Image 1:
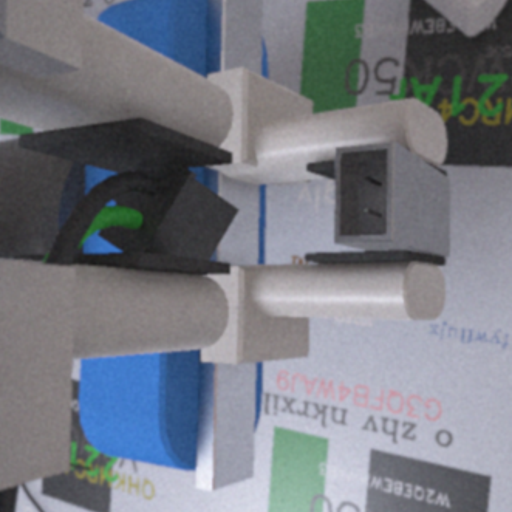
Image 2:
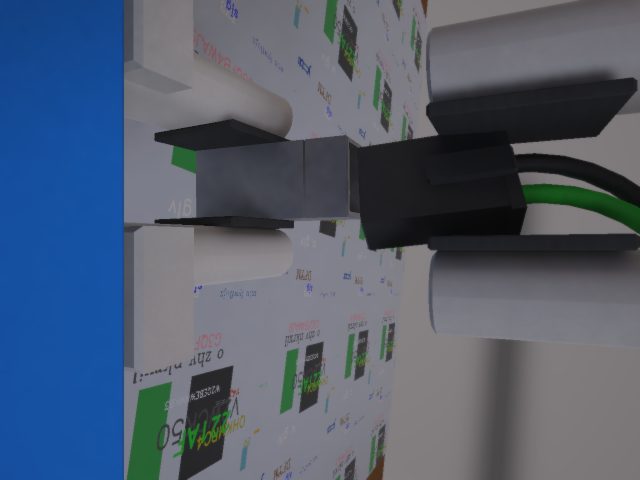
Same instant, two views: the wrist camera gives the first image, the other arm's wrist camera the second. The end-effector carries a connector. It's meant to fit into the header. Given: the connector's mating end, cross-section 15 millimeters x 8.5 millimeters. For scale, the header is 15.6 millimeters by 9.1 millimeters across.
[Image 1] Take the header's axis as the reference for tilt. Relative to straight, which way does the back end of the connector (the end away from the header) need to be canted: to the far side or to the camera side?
Far side
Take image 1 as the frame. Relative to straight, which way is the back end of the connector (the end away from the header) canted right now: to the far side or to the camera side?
Camera side
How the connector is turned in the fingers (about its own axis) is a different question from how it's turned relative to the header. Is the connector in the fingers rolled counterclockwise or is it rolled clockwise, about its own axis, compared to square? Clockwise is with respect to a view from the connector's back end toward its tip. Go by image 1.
clockwise
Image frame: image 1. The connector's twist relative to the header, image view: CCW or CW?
CW
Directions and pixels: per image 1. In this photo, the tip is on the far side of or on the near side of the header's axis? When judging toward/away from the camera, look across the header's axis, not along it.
far side
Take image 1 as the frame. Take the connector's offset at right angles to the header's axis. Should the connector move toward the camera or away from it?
toward
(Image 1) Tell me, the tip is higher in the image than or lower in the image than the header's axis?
lower
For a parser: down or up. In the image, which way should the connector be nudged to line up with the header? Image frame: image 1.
up
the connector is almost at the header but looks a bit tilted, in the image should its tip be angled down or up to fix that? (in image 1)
its tip should be angled up.
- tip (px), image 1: [202, 233]
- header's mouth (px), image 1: [363, 192]
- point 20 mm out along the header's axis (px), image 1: [318, 173]
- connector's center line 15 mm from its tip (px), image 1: [166, 215]
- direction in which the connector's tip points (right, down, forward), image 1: [0.30, 0.15, 0.94]
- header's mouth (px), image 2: [355, 179]
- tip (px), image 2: [362, 198]
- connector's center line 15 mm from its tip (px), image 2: [456, 186]
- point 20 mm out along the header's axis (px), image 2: [444, 173]
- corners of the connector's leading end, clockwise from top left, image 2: [356, 147], [364, 178], [368, 250], [360, 223]
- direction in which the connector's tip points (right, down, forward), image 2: [-0.97, 0.11, 0.21]
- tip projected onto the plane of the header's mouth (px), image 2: [306, 201]
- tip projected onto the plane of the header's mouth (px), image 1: [230, 238]
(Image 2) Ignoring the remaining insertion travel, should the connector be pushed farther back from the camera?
Yes.
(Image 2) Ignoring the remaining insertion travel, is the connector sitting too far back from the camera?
No.
